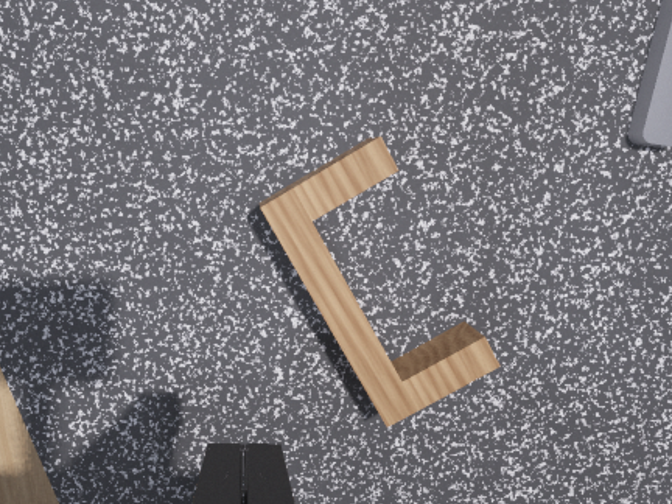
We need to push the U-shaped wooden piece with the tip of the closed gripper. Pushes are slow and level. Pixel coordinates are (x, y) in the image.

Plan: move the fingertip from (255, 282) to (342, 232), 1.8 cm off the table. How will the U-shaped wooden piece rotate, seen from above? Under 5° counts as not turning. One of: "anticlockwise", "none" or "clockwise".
clockwise
